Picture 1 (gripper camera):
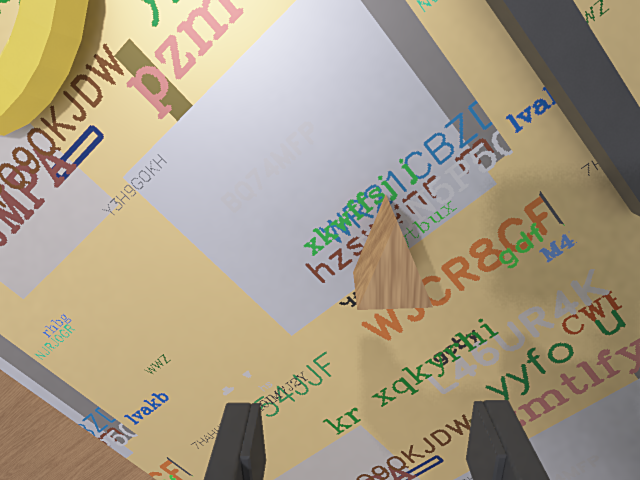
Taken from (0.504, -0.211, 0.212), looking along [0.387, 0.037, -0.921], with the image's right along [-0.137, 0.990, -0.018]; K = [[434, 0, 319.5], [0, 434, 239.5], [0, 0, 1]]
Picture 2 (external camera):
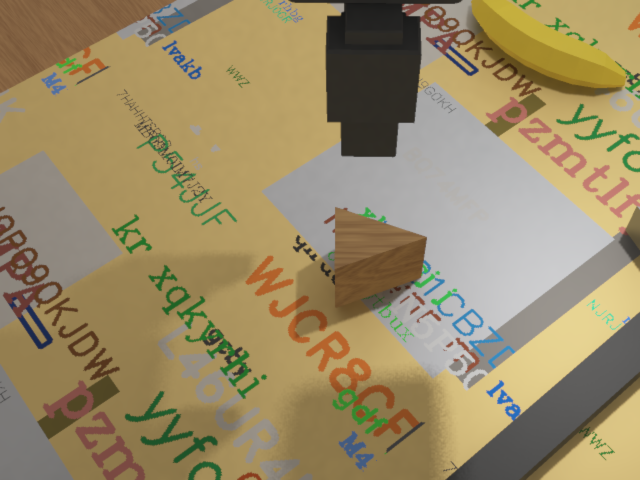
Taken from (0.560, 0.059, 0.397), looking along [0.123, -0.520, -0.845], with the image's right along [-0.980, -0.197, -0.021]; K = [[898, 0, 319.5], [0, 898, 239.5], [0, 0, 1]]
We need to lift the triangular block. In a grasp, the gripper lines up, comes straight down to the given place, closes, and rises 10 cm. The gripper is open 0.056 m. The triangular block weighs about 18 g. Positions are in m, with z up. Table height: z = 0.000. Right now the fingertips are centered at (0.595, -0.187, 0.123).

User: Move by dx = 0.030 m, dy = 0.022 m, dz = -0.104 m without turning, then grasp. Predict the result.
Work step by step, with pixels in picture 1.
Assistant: Open fingertips: (327, 320) and (434, 318)
Their height above the table: 0.018 m
Way in: clear.
Between the pads: nothing. They close 0.008 m to the side of it.
Answer: The fingers miss it, and close on air.
